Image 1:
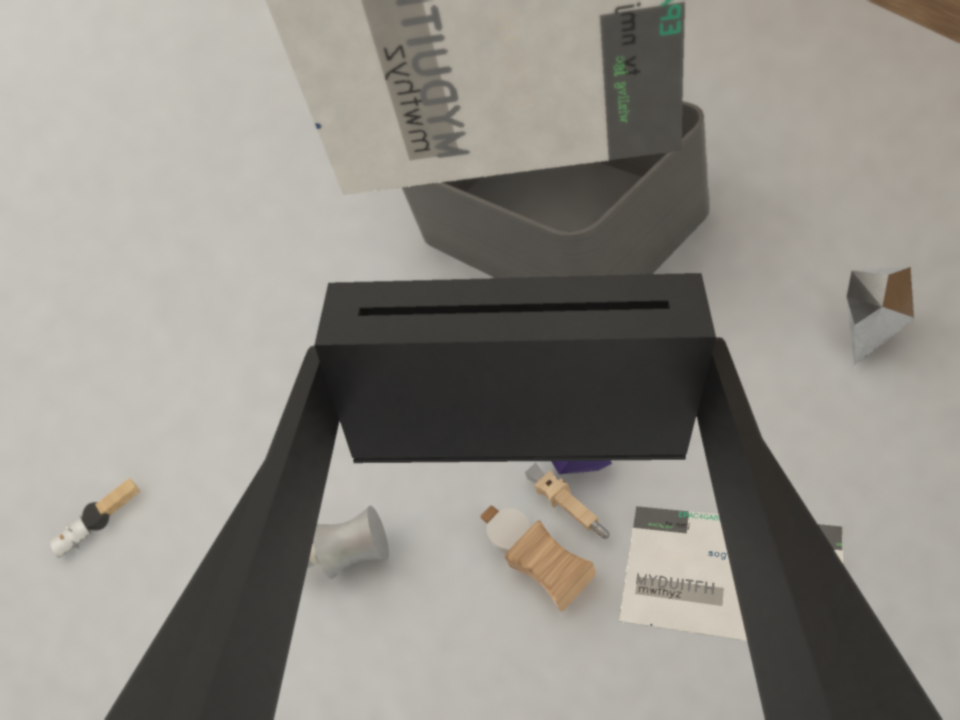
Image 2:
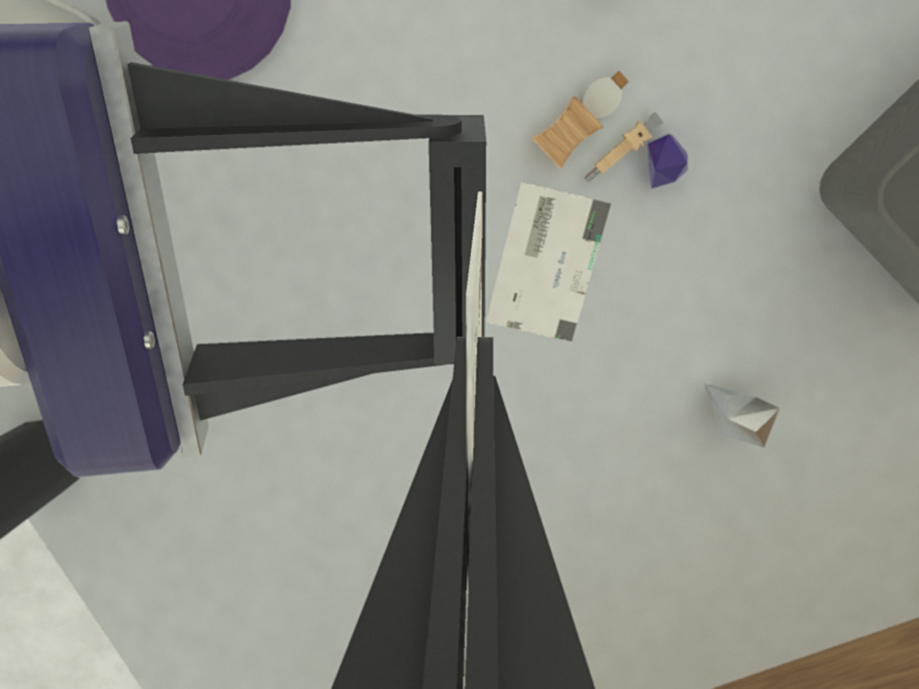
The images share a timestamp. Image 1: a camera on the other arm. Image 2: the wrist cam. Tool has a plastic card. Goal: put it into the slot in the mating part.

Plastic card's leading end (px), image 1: (506,172)
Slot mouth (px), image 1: (511,308)
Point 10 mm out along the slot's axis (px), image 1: (510,266)
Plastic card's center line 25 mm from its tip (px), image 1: (478,22)
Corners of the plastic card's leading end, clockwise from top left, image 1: (352,191), (671,149), (672,152), (351,194)
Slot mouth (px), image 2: (458,261)
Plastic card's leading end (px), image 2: (479,295)
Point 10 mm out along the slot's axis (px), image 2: (458,274)
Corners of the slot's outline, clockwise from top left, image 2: (453,167), (461,167), (462,344), (455,344)
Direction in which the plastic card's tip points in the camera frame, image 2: [0.04, -0.36, 0.93]
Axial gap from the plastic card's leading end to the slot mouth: 24.7 mm
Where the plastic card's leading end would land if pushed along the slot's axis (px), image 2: (478,261)
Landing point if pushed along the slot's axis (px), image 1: (511,285)

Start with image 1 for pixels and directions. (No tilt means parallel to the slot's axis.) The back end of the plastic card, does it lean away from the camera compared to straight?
No

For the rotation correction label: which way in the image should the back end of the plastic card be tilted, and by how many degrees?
Right, 7°

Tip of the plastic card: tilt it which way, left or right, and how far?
7° to the left

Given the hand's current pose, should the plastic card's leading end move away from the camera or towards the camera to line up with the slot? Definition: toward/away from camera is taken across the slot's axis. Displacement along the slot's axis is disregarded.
Towards

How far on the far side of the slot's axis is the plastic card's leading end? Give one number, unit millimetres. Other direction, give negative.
5.8

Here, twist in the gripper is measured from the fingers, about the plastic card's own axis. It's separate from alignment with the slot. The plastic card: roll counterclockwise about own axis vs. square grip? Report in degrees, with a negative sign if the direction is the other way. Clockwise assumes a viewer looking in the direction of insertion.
0

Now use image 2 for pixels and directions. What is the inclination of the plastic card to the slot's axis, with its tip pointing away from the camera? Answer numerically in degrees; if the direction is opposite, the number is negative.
7

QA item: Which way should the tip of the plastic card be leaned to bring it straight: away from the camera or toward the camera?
The tip should be leaned 7° toward the camera.
